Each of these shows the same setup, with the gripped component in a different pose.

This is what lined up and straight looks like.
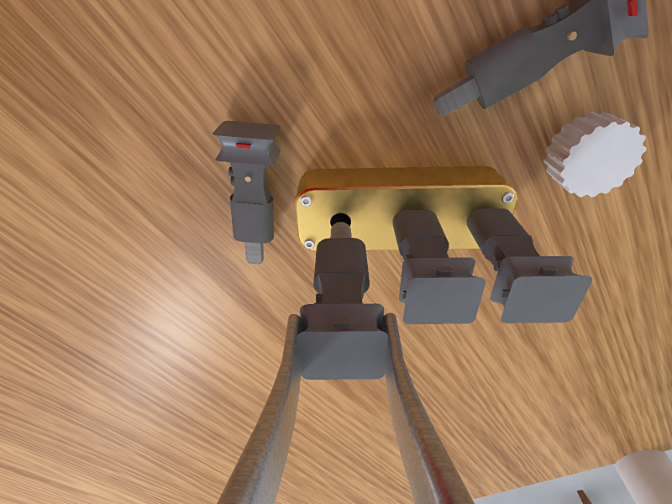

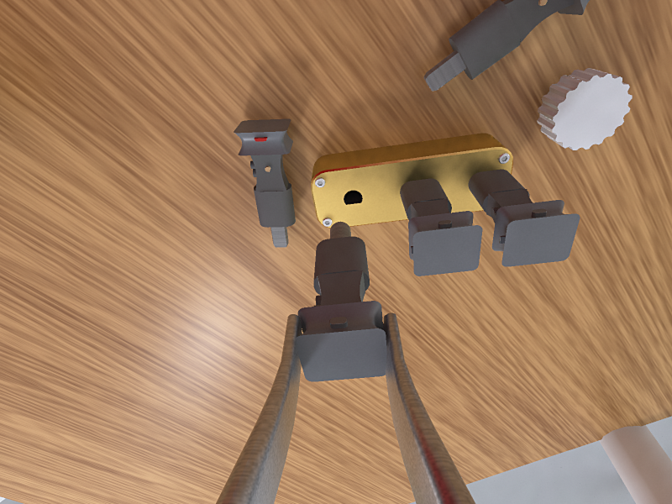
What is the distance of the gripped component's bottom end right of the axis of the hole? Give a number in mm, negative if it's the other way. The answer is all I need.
-7
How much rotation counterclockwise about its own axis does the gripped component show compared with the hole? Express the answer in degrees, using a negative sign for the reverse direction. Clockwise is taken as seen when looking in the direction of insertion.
-1
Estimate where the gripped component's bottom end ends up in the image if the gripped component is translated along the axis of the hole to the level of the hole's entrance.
[340, 199]

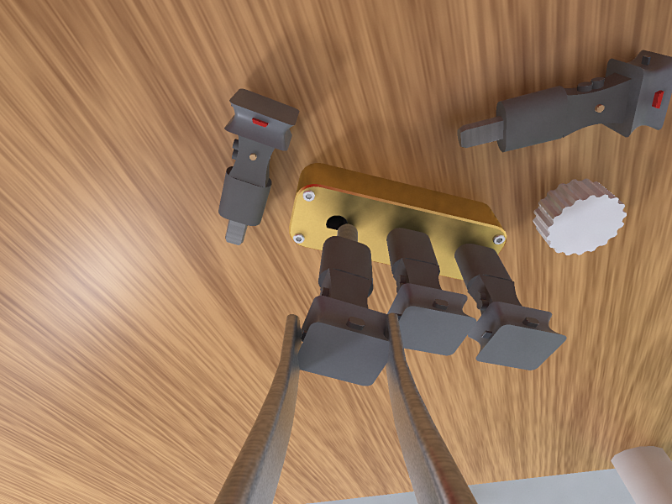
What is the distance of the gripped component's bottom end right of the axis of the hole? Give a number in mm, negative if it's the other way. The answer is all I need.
5
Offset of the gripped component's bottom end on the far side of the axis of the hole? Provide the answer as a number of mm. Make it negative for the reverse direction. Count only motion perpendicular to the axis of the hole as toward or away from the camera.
2
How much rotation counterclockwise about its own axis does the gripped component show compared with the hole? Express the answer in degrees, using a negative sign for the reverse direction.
-5
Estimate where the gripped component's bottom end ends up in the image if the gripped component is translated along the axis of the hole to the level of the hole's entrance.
[347, 228]

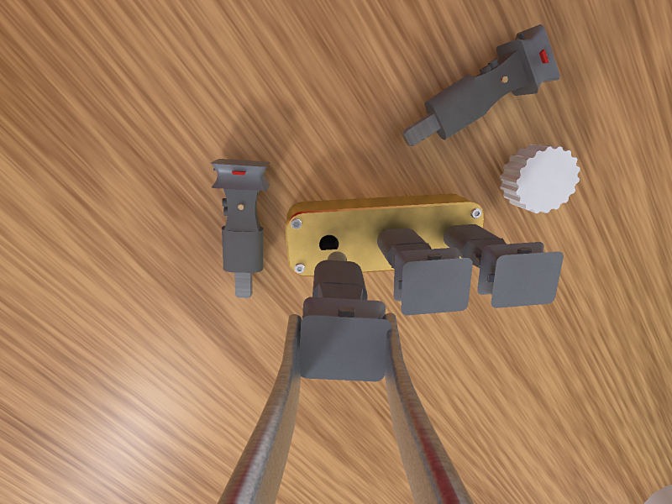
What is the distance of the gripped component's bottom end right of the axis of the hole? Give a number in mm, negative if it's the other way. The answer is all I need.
2
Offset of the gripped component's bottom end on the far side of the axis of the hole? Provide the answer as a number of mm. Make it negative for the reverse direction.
5
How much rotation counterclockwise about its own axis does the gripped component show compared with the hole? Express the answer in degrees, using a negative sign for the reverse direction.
-6
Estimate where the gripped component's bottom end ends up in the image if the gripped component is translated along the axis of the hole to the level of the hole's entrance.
[334, 251]

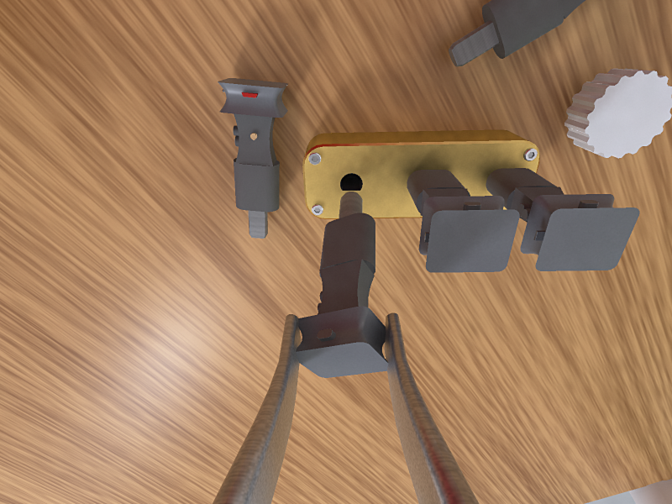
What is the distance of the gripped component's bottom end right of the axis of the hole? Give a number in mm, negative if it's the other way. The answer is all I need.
0
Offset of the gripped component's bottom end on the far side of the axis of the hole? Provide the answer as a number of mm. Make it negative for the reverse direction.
3
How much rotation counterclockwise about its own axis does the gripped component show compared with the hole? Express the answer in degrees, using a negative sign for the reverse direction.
26
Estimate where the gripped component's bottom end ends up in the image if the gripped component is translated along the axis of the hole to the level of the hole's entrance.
[351, 190]

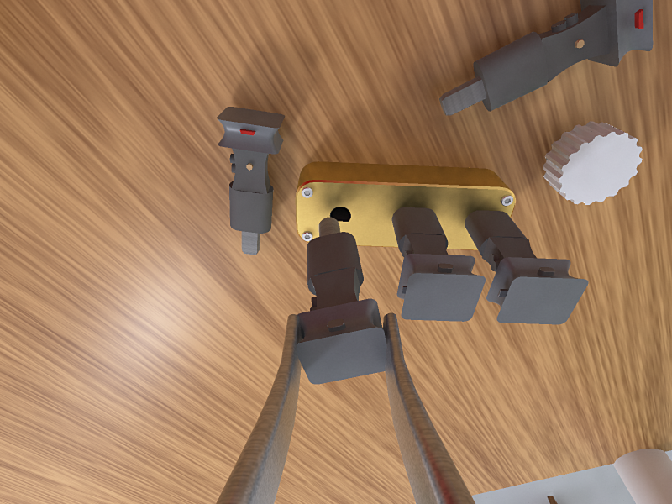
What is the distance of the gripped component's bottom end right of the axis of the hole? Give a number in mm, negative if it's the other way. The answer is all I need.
-5
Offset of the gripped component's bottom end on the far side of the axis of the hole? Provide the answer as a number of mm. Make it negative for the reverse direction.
0
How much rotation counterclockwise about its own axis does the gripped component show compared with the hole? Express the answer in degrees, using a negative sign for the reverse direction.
15
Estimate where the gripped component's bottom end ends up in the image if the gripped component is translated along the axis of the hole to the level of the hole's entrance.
[329, 215]

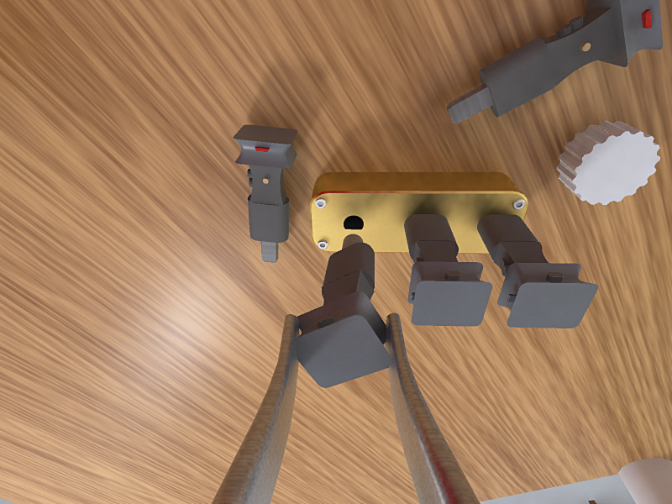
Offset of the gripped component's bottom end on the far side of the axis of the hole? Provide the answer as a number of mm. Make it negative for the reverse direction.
3
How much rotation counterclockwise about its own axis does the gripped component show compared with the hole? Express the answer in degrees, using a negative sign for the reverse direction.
30
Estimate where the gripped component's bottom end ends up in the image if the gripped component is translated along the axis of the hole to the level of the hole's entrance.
[353, 228]

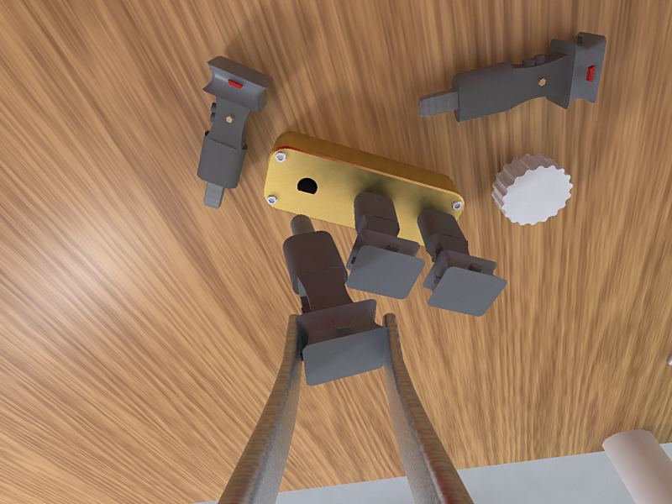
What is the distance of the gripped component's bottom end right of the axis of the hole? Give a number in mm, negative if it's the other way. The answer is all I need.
-1
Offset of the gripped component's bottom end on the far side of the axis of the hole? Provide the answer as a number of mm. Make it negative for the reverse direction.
4
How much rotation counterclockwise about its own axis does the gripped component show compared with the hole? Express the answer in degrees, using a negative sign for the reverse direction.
17
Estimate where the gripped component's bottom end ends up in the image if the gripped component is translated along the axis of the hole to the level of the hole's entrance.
[304, 194]
